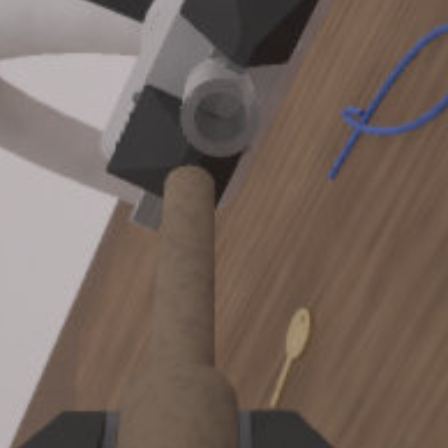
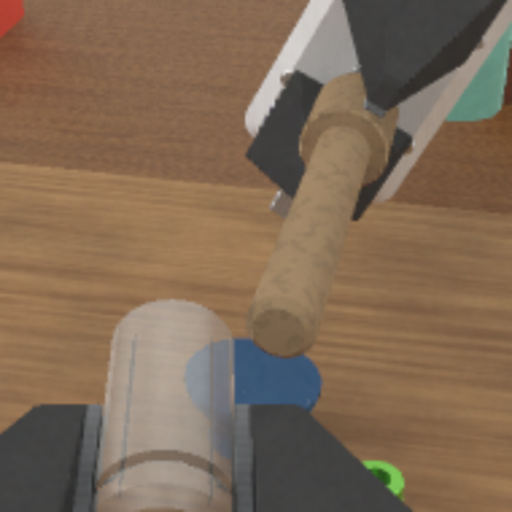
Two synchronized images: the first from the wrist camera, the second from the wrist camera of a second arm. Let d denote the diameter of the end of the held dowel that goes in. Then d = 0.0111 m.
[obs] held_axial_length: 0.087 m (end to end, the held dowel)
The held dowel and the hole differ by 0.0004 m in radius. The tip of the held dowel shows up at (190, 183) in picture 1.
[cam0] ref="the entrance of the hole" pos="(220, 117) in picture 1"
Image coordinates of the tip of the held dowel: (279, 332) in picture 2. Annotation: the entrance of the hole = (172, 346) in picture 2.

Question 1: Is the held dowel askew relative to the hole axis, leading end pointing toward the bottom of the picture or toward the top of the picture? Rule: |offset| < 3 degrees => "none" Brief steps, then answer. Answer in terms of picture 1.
Leading end at (190, 183)
50 mm back along its center line: (182, 336)
If it were straight, that would be at (183, 264)
The difference has a component of 76.8 px toward the bottom of the picture
At about 5.49 px/mm, that's 76.8 / 5.49 = 14.0 mm
Its rear end leans asin(14.0 / 50) = 16° that way, so its leading end points toward the top of the picture
Answer: Up
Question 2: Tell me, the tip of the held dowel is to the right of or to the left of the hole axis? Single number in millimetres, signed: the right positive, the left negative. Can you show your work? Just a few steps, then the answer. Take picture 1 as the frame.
Leading end at (190, 183), hole at (220, 117)
Gap along the axis ≈ 3.1 mm
Pushed straight in, it lands at (190, 179)
Its miss has a component of 30.2 px to the left
Scale that way ≈ 4.44 px/mm
Offset = 30.2 / 4.44 = 6.8 mm
Answer: -6.8
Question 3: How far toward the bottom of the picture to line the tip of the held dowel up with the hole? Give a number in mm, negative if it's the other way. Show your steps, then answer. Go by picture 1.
Leading end at (190, 183), hole at (220, 117)
Gap along the axis ≈ 3.1 mm
Pushed straight in, it lands at (190, 179)
Its miss has a component of 62.1 px toward the bottom of the picture
Scale that way ≈ 4.32 px/mm
Offset = 62.1 / 4.32 = 14.4 mm
Answer: -14.4
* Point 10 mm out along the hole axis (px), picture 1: (221, 127)
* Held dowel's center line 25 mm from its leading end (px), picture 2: (308, 248)
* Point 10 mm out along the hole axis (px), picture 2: (174, 301)
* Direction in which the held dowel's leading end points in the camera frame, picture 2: [-0.26, 0.35, -0.90]
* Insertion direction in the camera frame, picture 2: [0.00, 0.47, -0.88]
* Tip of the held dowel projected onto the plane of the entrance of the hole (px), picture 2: (280, 346)
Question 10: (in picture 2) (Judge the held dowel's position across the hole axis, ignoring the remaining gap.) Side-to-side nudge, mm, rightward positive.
-15.9 mm
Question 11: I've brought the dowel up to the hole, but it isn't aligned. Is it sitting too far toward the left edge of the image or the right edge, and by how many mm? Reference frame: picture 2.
The right edge, 15.9 mm
